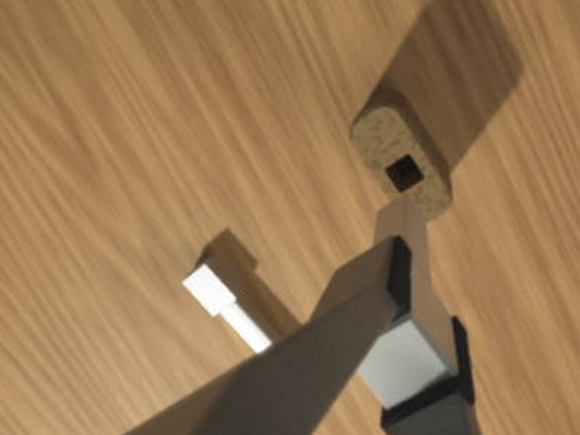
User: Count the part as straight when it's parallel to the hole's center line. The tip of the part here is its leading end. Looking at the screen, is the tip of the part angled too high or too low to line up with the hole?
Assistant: Too high
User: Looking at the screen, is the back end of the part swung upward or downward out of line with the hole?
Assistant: downward
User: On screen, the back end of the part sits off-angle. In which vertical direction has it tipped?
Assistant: Down
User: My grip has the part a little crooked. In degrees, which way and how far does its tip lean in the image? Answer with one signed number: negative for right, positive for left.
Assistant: 2°
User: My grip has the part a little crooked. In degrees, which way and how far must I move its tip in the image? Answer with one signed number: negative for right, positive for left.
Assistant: -2°
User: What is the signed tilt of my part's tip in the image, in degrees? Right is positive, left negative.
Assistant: -2°
